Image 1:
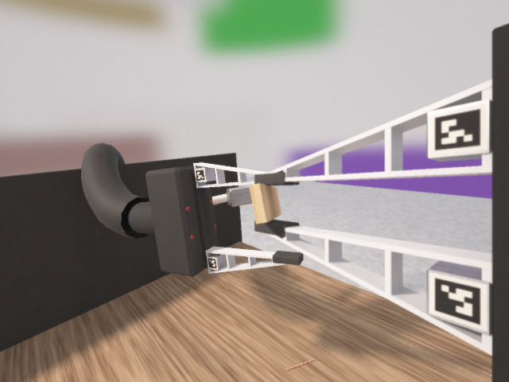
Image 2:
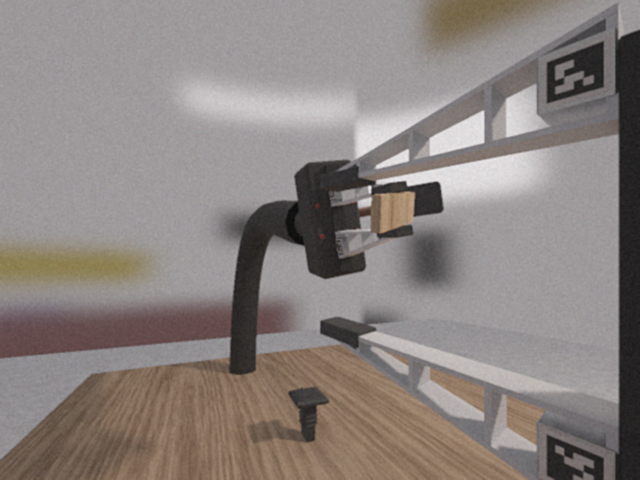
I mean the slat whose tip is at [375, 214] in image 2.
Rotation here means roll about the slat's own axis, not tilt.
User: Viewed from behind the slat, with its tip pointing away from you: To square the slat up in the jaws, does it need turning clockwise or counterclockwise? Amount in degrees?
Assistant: Clockwise, 11 degrees
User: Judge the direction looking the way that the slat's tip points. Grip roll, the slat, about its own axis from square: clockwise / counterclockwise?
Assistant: Counterclockwise
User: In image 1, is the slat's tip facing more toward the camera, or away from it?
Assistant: Away
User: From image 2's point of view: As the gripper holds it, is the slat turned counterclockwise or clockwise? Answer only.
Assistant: Clockwise
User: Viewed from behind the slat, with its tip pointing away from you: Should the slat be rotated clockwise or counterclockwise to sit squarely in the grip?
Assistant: Clockwise
